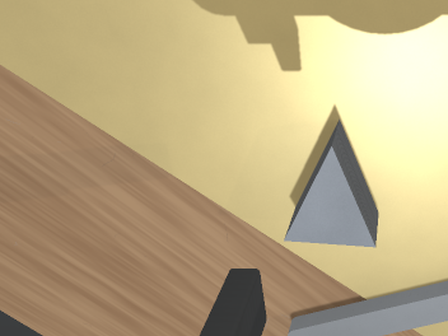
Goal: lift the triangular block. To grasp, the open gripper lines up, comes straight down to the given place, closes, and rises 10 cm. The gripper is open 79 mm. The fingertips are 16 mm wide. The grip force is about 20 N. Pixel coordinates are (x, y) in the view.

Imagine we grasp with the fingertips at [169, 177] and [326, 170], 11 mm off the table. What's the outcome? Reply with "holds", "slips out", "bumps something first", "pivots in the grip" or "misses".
bumps something first
